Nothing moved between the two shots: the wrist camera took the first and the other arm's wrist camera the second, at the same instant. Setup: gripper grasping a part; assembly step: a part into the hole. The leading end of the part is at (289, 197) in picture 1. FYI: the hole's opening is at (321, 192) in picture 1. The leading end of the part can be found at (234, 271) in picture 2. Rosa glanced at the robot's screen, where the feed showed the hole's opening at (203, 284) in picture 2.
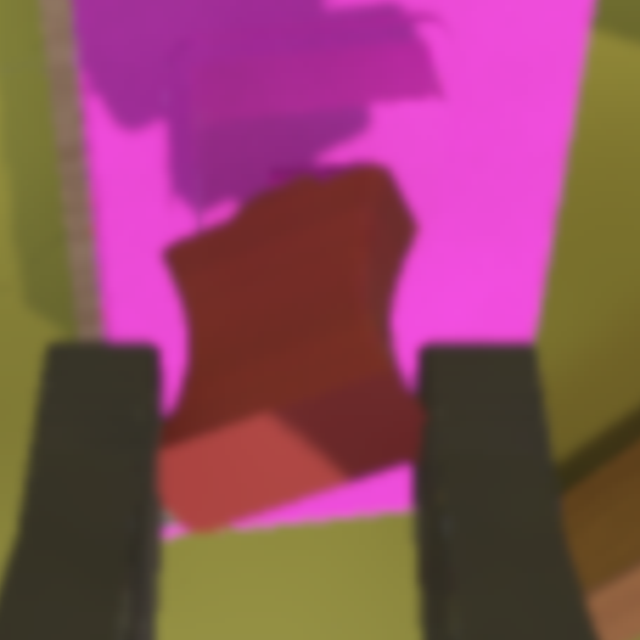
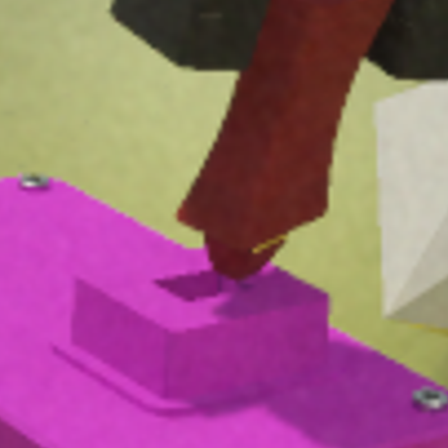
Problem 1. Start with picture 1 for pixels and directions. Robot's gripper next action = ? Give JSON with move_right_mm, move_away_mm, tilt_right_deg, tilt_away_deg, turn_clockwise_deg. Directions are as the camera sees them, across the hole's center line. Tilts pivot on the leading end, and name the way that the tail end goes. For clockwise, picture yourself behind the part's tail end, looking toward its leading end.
{"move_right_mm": 2.9, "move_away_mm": 1.8, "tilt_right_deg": 7, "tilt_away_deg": 11, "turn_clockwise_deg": 25}
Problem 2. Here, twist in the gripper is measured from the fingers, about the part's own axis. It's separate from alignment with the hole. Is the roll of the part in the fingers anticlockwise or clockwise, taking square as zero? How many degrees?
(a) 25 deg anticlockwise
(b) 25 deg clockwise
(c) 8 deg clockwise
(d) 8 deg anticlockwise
a
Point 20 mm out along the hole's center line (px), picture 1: (359, 360)
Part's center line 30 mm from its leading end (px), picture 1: (288, 422)
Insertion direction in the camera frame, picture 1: [-0.11, -0.79, 0.60]
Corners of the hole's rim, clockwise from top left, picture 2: (149, 281), (219, 267), (256, 288), (186, 302)
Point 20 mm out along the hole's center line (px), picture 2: (215, 105)
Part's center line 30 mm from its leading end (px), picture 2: (317, 14)
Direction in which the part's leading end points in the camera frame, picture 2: [-0.32, 0.88, 0.36]
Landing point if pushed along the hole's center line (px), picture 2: (233, 283)
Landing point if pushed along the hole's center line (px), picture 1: (286, 185)
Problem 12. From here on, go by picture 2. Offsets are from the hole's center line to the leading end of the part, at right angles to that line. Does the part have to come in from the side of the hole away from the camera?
Yes
